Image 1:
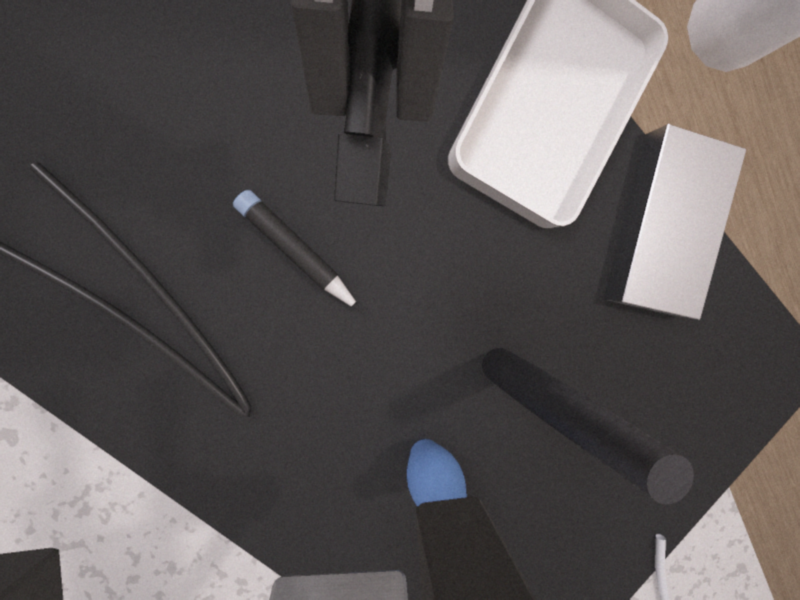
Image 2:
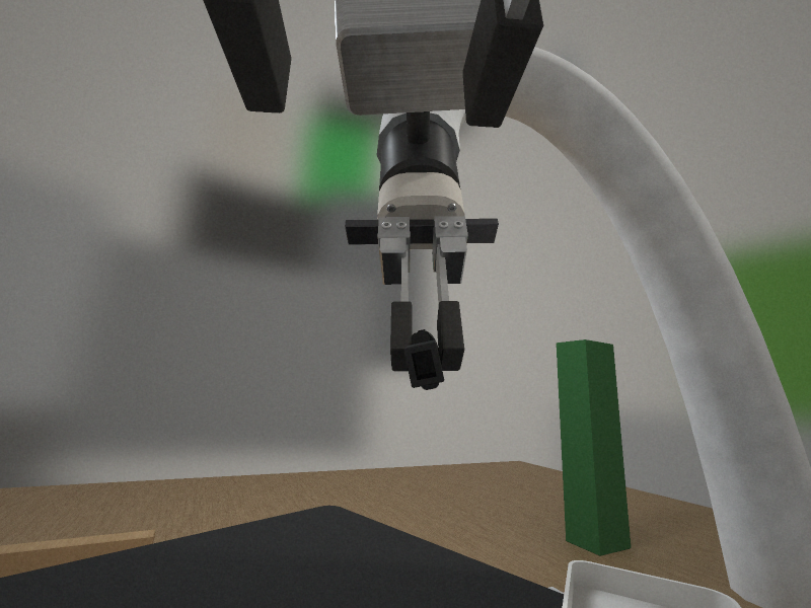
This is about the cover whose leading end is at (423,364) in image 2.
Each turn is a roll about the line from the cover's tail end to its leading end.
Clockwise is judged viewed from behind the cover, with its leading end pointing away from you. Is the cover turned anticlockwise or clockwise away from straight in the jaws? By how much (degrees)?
12° clockwise
